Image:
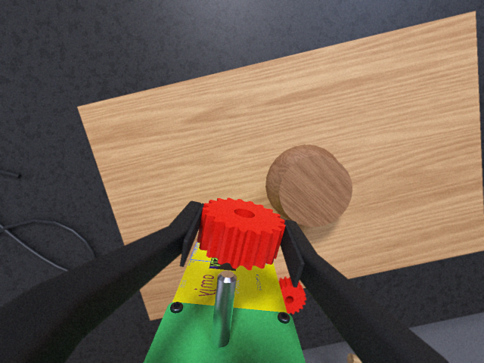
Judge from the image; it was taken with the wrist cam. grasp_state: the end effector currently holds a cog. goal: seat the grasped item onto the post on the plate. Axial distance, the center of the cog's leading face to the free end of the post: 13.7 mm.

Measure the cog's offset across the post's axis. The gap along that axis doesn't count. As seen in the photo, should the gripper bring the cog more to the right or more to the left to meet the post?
It should bring it more to the left.

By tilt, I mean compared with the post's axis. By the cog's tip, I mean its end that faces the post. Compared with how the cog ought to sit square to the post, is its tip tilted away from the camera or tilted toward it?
Away from the camera

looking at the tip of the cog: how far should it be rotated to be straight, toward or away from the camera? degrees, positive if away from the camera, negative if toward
-4°

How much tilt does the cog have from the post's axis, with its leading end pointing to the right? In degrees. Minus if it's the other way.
-5

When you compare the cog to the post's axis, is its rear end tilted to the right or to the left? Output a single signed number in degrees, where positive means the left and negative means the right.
-5

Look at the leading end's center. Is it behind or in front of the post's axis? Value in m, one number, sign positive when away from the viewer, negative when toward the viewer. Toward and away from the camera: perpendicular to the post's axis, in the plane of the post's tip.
+0.002

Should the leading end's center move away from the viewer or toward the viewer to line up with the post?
toward
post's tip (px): (227, 274)
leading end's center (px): (237, 244)
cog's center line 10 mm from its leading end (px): (241, 224)
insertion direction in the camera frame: [-0.12, 0.98, 0.18]
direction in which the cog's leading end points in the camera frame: [-0.21, 0.95, 0.24]
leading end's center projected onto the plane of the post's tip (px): (234, 272)
